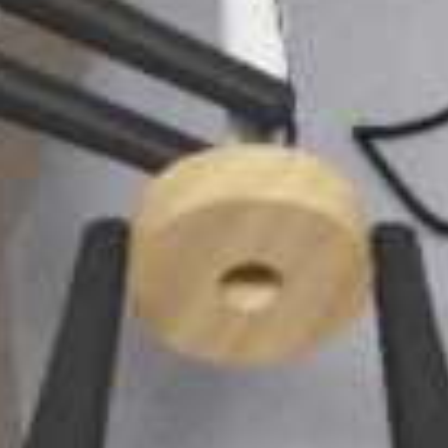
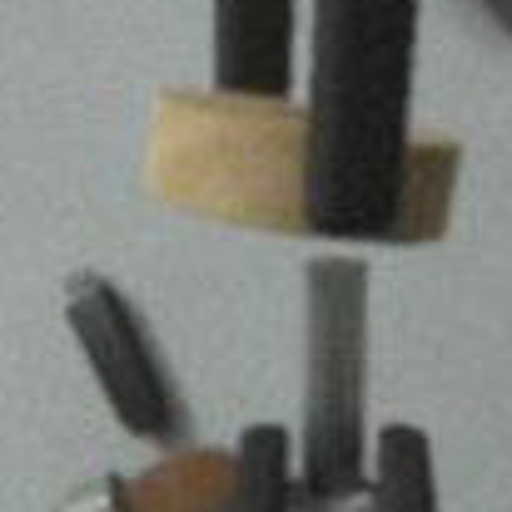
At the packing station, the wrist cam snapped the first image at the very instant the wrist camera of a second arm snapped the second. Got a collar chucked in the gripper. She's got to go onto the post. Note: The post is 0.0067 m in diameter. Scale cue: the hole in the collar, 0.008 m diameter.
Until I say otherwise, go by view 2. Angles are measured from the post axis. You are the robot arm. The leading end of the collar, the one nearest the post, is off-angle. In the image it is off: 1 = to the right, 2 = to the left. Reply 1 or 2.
2

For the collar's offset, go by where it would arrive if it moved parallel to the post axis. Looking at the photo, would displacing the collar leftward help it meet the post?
No

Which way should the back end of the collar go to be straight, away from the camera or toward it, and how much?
Toward the camera, 2.6 degrees.

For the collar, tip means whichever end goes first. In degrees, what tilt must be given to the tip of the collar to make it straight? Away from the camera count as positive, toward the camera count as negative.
+2.6°

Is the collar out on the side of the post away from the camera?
No

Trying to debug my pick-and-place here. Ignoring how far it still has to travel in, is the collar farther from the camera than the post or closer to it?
Closer
